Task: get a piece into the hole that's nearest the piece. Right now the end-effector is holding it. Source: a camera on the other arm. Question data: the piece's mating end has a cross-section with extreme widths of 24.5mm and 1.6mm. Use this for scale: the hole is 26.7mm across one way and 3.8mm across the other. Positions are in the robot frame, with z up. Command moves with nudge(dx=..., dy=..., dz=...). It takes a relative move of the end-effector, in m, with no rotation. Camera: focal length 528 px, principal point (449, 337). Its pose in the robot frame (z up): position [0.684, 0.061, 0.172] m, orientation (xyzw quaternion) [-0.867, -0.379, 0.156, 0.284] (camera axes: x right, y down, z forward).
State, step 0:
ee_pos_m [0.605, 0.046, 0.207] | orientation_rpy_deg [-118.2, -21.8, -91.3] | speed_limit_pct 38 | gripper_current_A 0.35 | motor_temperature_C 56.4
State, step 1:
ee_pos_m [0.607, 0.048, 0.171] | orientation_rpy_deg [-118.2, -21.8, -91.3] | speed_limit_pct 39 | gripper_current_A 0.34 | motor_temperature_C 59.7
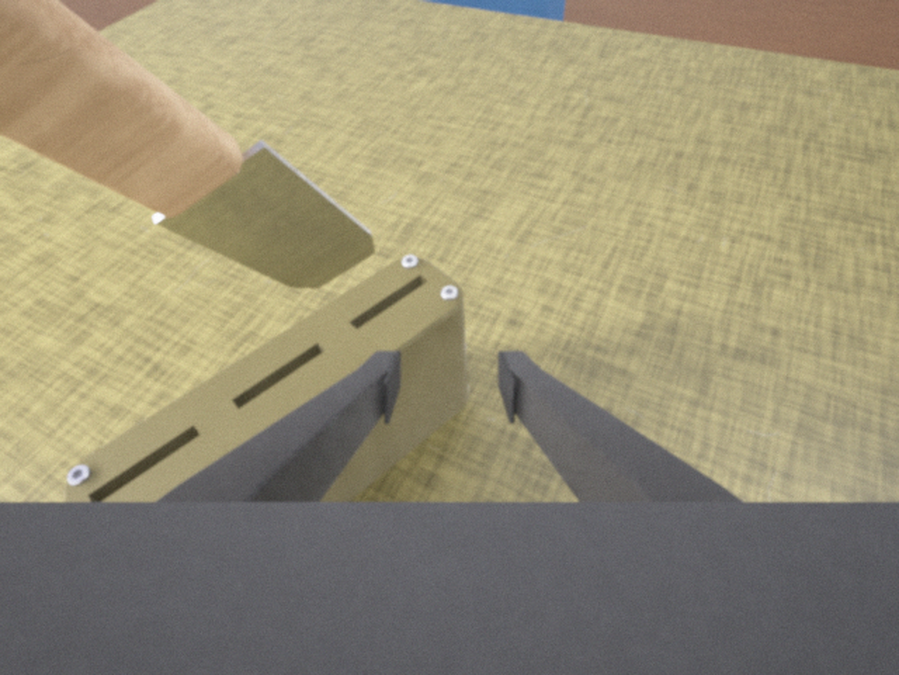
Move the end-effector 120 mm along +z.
nudge(dx=0.000, dy=0.000, dz=0.120)
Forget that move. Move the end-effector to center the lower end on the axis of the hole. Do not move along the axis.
nudge(dx=0.000, dy=0.010, dz=0.000)
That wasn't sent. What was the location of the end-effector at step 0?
[0.605, 0.046, 0.207]
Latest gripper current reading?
0.34 A
